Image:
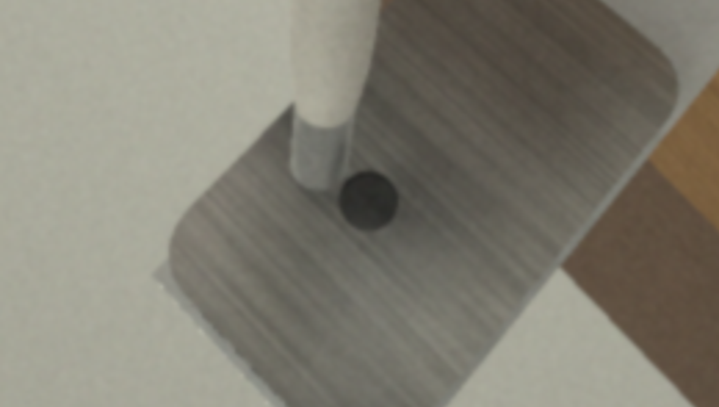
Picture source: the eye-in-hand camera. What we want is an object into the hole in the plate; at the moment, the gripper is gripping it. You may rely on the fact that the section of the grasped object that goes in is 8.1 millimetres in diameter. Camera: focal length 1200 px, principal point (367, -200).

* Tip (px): (319, 165)
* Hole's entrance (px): (368, 200)
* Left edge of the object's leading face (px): (292, 164)
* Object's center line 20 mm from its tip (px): (327, 84)
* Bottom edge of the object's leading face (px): (318, 190)
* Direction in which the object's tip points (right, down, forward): [-0.08, 0.74, 0.67]
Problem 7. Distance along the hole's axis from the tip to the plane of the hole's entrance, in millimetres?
Unclear when looking along the axis: roughly 0 to 9 mm. A side view would help.
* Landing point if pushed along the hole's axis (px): (319, 176)
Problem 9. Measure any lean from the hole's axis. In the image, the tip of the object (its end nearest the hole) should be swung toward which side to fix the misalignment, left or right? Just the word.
right
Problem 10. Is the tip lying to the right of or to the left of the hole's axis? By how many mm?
7 mm left
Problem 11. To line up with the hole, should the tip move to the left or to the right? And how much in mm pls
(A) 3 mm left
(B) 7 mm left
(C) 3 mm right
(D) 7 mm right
D
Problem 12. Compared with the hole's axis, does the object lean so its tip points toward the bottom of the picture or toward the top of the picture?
Down
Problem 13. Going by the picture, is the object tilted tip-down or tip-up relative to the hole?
tip-down
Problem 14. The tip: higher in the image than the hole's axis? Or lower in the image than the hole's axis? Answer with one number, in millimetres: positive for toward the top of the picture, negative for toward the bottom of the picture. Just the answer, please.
3
